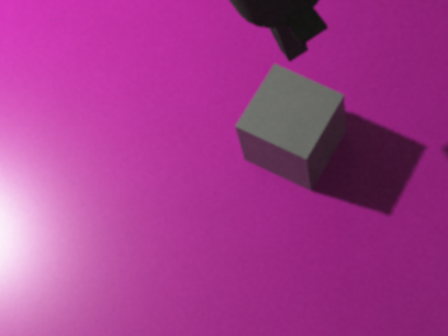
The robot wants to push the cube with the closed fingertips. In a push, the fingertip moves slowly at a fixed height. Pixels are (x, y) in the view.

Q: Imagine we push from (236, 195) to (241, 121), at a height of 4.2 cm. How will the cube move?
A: It slides, and turns clockwise by about 25° (seen from above).
